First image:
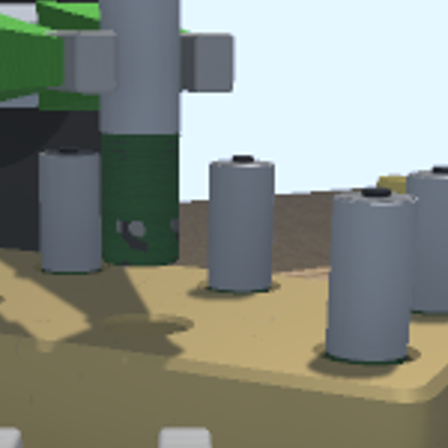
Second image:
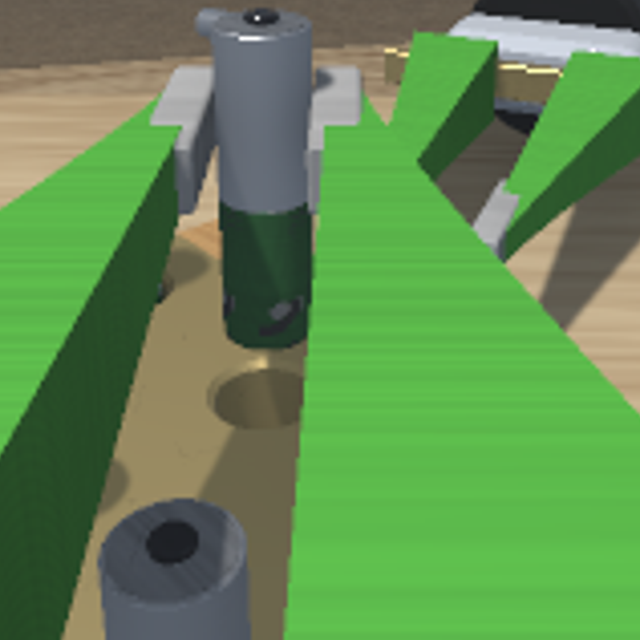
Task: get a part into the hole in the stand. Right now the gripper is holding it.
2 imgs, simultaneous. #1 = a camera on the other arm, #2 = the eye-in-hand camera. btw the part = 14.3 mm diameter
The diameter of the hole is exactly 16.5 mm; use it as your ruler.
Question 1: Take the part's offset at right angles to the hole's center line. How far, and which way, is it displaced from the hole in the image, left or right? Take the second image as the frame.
1 mm right
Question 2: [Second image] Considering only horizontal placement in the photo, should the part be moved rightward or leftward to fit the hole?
It should be moved leftward.
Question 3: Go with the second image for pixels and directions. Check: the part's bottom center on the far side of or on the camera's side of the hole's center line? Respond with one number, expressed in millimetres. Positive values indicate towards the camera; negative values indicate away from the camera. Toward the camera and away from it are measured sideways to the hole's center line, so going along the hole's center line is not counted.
0
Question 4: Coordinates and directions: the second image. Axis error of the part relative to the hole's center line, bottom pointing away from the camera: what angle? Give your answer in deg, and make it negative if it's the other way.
0
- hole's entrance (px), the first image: x=145, y=323
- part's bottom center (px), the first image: x=140, y=261
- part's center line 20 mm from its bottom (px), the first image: x=140, y=151
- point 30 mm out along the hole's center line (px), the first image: x=145, y=162
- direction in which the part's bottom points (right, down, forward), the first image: [-0.01, 0.94, 0.33]
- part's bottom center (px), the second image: x=269, y=327
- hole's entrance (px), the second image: x=264, y=392
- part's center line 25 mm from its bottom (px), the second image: x=265, y=182
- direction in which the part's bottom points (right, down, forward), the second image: [0.00, 0.94, 0.33]
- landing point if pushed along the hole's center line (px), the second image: x=271, y=392
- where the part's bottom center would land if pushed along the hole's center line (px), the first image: x=140, y=324
